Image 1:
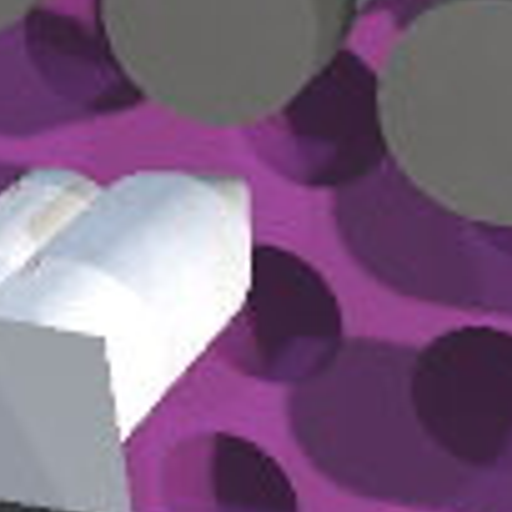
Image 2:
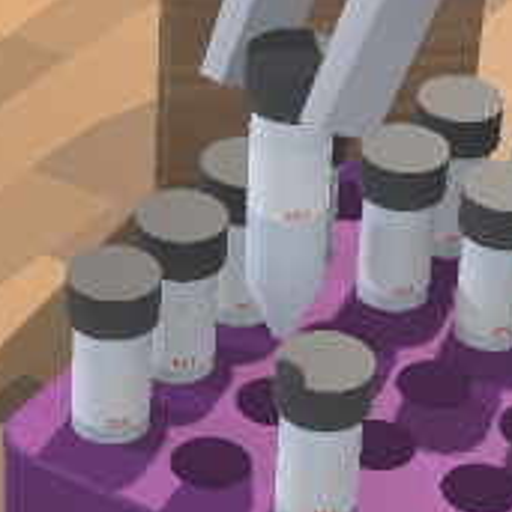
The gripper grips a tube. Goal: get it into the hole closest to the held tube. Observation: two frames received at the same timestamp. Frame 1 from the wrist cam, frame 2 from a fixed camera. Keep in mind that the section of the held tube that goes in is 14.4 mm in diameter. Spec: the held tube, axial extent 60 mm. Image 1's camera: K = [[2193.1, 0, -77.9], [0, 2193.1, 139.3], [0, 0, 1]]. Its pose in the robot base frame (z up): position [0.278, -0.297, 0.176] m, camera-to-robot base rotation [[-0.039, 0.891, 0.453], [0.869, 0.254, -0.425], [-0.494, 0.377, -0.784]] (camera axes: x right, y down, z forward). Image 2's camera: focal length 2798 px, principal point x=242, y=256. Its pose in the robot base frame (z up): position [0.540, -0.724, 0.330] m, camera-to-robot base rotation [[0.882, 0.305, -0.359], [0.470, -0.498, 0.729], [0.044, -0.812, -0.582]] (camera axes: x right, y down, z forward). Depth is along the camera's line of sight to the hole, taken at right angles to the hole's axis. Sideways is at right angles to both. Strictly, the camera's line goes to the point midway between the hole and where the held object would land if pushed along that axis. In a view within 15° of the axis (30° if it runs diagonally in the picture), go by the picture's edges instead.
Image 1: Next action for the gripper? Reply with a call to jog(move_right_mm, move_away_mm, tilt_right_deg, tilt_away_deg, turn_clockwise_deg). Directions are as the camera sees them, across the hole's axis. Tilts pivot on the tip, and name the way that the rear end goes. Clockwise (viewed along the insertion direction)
jog(0.3, -1.2, 0, 0, 0)
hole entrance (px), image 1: x=311, y=112
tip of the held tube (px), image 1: x=229, y=192
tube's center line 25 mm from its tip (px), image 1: x=102, y=318
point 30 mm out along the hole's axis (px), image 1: x=179, y=250
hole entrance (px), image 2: x=274, y=401
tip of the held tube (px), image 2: x=281, y=332
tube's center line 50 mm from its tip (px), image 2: x=292, y=104
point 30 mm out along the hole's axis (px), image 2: x=283, y=273
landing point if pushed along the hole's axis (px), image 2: x=276, y=405
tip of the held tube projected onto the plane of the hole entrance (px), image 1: x=301, y=118
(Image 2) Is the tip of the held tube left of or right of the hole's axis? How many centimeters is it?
0.0 cm
